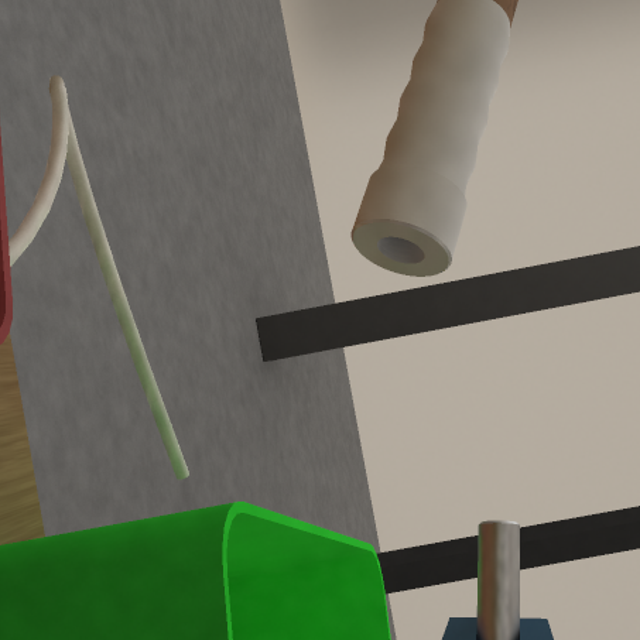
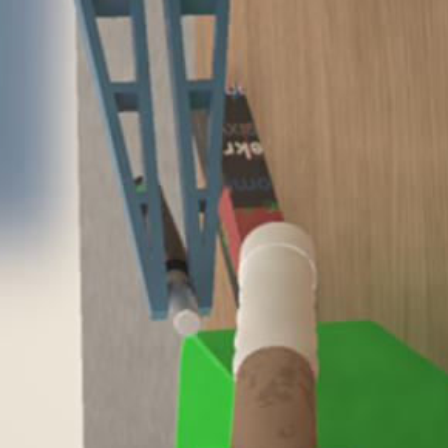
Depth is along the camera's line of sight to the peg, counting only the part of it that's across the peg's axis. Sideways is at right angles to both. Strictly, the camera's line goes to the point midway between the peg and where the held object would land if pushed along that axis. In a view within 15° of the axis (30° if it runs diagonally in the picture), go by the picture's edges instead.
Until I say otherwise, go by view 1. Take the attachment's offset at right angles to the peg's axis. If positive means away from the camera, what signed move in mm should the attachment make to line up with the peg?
+21.1 mm

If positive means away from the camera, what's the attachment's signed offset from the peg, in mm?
-21.1 mm

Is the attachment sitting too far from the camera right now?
No

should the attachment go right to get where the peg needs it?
yes

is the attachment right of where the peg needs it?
no

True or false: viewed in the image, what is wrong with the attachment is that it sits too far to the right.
False

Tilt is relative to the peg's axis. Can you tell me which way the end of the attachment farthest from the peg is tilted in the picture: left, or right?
Right

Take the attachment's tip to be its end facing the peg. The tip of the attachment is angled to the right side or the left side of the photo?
It is angled to the left side.

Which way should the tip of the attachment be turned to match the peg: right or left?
Right

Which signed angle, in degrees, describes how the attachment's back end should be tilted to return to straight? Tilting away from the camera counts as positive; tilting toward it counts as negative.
-8.8°

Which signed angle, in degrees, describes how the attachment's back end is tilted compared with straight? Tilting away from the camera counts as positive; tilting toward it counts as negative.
+8.8°

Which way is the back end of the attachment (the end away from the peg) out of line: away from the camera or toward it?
Away from the camera
